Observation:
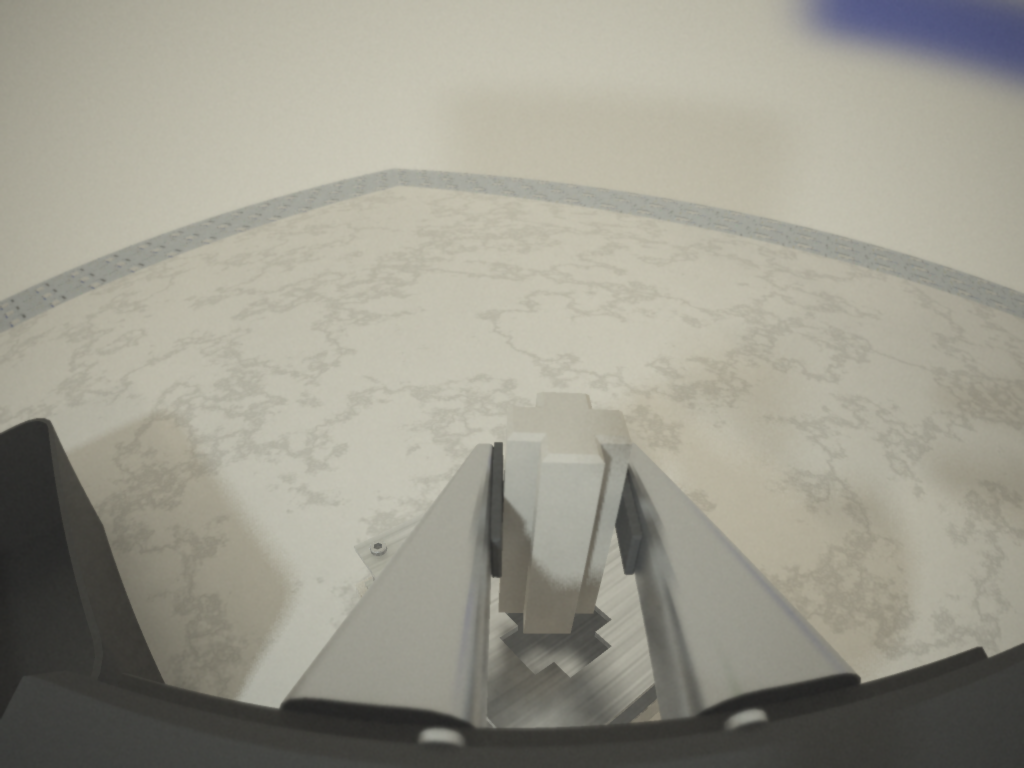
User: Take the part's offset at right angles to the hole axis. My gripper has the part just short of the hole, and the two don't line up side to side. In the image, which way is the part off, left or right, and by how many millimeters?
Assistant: Left, 3.6 mm
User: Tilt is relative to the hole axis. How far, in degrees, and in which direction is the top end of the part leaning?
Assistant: 2° to the right
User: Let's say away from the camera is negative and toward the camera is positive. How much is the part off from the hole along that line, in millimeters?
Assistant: -2.7 mm
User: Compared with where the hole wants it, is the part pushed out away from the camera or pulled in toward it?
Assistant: Pushed out
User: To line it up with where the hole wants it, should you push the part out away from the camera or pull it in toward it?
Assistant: Pull in
